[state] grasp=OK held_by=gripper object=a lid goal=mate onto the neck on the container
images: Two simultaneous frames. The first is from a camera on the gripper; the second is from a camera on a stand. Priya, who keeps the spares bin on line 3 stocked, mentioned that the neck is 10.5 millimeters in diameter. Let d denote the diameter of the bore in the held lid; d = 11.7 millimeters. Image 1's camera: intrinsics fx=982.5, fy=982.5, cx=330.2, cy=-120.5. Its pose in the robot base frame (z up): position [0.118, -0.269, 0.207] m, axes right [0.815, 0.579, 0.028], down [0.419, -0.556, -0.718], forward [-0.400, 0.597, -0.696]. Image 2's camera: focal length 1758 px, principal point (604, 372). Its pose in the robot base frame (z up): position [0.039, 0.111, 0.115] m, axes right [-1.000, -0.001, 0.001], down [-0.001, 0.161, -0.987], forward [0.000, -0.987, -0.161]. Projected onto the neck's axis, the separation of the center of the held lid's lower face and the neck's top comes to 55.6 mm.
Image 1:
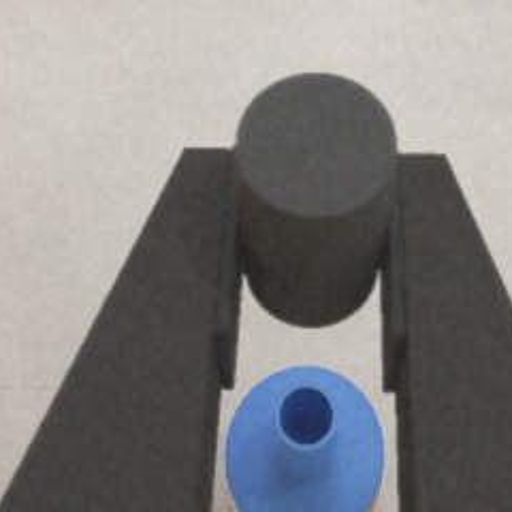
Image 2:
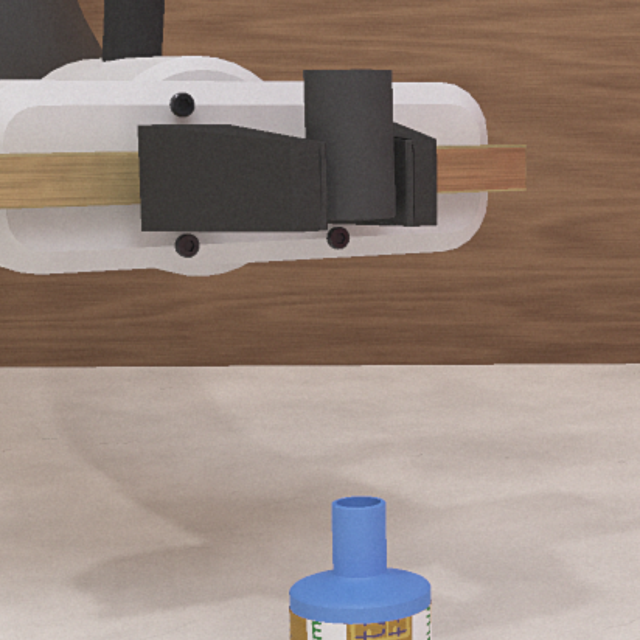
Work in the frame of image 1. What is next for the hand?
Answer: It's lined up and straight, so guide it straight on.
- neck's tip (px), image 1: (306, 415)
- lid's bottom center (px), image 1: (311, 260)
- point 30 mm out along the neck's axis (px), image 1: (308, 342)
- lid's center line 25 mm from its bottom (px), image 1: (316, 153)
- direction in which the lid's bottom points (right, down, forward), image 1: [-0.03, 0.71, 0.70]
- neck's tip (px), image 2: (358, 502)
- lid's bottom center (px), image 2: (351, 217)
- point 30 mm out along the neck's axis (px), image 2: (355, 350)
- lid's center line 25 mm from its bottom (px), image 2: (348, 84)
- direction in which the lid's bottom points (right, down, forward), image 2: [0.01, 0.99, 0.16]
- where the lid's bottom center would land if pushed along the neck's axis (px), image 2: (358, 502)
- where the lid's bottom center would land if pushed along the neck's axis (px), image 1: (306, 415)
